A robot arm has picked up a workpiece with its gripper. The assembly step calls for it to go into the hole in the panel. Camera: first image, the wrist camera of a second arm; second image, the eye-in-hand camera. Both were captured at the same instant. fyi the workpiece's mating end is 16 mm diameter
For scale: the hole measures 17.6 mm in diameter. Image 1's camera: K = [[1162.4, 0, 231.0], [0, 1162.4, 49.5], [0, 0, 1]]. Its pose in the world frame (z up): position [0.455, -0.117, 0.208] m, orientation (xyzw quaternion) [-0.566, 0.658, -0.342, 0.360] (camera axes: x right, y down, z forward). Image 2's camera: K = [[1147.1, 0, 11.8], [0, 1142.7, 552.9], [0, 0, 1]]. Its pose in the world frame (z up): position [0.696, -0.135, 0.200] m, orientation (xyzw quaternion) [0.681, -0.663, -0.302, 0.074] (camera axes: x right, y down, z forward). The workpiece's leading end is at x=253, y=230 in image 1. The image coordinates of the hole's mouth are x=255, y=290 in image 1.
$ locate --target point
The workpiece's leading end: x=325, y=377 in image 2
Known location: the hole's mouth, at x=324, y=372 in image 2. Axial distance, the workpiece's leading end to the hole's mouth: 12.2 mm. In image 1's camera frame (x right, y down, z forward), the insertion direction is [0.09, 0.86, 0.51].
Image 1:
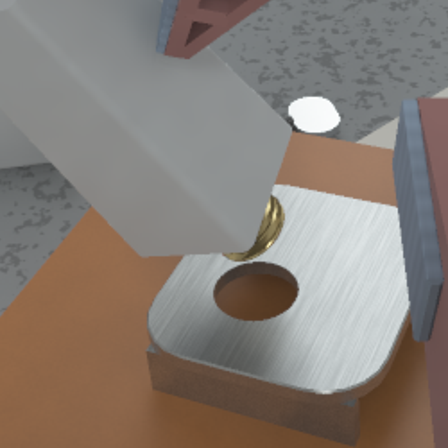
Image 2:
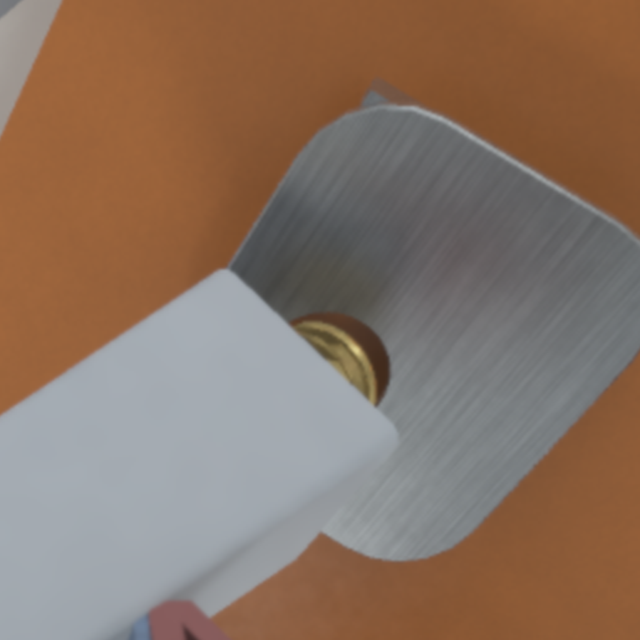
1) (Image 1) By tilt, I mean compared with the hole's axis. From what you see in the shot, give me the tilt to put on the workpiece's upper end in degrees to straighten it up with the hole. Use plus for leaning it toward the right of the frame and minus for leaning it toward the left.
29°
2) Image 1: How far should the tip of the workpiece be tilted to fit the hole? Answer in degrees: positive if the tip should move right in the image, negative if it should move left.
-29°
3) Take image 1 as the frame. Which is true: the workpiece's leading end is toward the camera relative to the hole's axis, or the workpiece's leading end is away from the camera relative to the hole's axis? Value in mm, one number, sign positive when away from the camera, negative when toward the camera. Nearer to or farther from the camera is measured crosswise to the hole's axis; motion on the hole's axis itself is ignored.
4.4
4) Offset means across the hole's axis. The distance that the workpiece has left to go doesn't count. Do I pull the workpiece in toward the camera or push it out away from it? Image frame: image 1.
Pull it in toward the camera, 4.4 mm.
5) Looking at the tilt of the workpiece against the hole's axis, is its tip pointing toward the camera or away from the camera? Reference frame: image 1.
Away
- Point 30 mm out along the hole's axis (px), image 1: x=244, y=172
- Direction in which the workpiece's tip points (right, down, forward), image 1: [0.55, 0.63, 0.56]
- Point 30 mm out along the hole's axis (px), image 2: x=300, y=468
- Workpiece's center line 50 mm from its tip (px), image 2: x=47, y=564
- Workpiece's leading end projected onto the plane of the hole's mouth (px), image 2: x=333, y=343
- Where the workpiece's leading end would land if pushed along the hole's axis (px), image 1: x=257, y=275
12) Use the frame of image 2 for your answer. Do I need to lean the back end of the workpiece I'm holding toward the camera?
Yes.
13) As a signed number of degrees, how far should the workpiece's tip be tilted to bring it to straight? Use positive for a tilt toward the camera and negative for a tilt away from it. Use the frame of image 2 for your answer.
-12°
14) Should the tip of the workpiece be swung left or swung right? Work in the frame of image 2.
It should be swung left.
